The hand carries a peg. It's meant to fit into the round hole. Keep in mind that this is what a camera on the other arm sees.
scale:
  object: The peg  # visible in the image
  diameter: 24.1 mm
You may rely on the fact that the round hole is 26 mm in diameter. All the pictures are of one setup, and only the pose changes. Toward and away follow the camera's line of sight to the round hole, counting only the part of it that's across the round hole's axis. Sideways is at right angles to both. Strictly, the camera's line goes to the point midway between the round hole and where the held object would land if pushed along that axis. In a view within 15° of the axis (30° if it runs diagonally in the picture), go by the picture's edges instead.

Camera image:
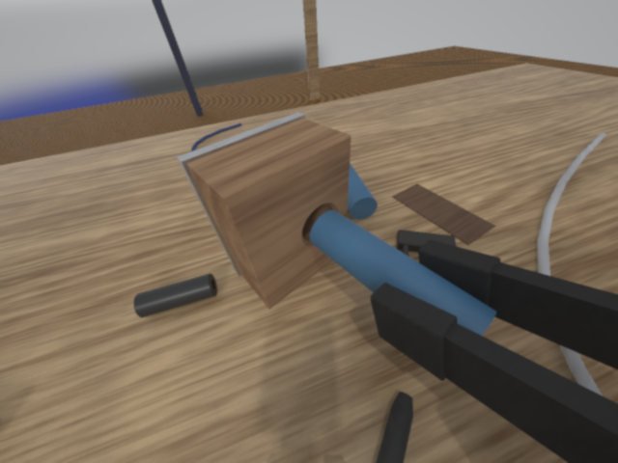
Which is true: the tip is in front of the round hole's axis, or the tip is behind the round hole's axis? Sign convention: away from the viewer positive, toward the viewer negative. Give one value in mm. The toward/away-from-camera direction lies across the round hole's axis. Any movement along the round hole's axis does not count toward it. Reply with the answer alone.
0.0
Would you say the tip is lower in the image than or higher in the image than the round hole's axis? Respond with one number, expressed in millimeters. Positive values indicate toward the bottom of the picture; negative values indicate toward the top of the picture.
0.0
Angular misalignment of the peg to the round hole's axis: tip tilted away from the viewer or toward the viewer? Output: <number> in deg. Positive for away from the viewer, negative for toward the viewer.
0
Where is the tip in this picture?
[325, 228]

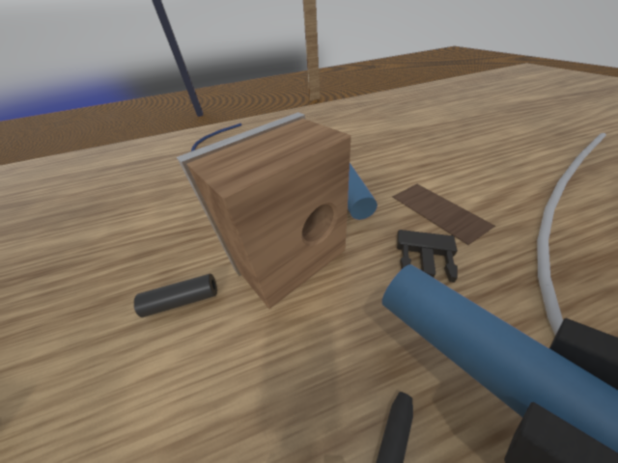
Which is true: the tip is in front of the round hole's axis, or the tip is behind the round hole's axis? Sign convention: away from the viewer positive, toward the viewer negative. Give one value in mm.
2.9
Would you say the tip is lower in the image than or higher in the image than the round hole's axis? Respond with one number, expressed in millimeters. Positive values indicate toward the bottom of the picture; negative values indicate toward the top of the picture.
2.1
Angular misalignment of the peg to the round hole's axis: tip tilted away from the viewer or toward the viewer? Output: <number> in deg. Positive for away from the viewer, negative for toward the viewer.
4
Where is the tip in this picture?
[397, 285]

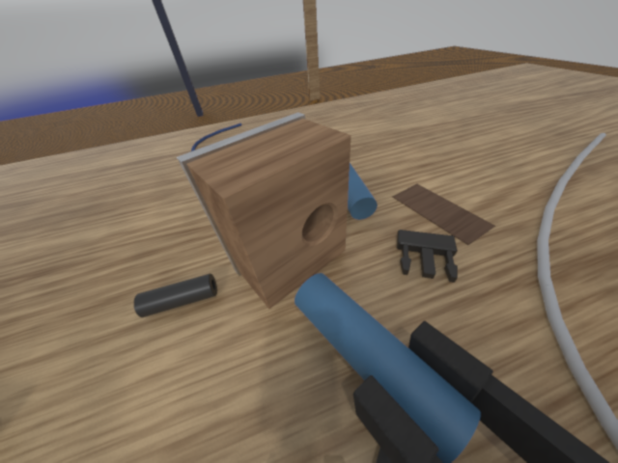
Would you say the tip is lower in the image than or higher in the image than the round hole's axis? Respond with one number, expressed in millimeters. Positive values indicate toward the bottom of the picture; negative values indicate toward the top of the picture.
33.3
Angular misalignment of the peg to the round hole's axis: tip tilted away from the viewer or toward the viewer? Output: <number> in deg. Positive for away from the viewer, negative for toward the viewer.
0
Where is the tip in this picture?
[310, 289]

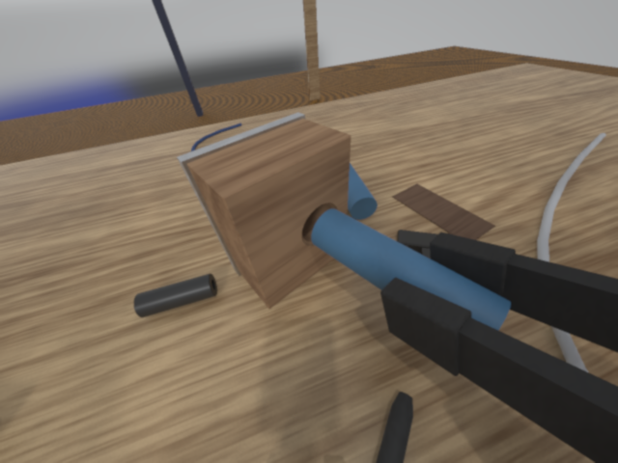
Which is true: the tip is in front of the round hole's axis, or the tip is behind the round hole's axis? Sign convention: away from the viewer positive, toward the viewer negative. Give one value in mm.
-3.5
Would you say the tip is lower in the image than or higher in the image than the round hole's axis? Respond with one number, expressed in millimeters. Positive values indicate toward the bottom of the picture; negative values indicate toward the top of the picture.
-0.5
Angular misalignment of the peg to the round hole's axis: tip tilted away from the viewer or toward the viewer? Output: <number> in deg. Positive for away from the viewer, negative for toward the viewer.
-3
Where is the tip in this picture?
[325, 227]

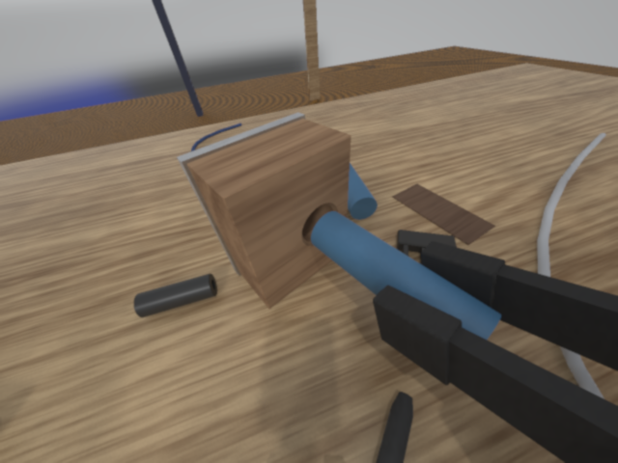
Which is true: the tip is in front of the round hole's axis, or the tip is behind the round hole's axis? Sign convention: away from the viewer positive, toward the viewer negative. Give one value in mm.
-0.7
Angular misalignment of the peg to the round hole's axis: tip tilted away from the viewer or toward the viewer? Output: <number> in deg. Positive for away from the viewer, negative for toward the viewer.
0
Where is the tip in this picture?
[326, 229]

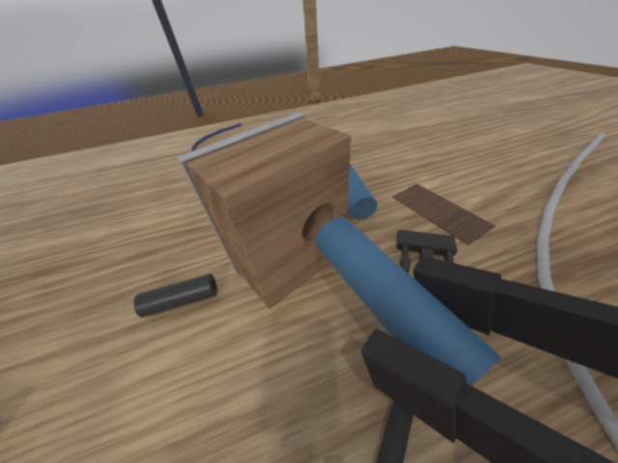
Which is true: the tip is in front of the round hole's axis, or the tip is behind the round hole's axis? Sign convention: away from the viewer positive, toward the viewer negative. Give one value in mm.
-0.1
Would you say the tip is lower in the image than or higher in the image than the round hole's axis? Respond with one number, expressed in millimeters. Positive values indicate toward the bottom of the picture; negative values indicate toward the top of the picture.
0.3
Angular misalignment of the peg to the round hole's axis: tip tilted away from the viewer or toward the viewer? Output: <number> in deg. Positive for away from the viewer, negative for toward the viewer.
7
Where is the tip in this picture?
[333, 234]

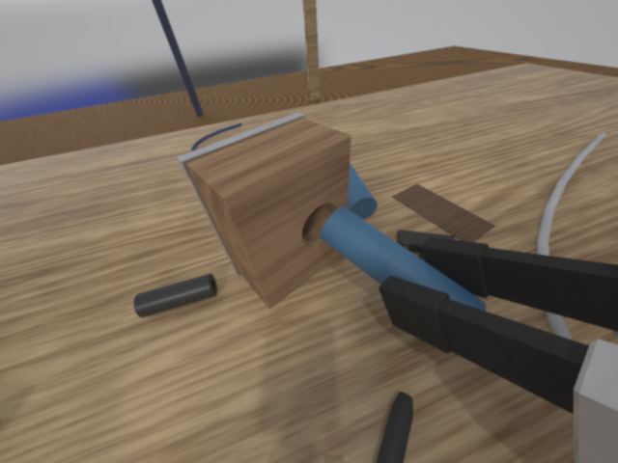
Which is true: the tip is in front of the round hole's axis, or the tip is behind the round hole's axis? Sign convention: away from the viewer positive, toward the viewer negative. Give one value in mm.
3.6
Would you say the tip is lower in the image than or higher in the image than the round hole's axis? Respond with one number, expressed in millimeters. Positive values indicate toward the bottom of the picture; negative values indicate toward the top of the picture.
-5.2
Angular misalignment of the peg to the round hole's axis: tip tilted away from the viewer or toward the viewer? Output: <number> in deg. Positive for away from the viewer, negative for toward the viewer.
-17
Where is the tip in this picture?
[332, 222]

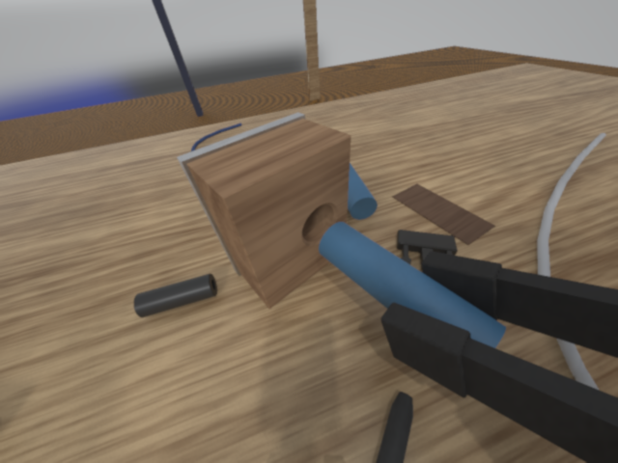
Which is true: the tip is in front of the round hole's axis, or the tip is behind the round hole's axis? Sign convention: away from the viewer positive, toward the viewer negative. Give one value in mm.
6.0
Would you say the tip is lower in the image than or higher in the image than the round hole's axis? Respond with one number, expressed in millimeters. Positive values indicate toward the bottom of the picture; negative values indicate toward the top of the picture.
2.4
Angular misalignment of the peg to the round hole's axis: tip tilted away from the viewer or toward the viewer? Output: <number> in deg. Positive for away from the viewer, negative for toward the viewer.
0
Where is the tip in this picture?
[333, 239]
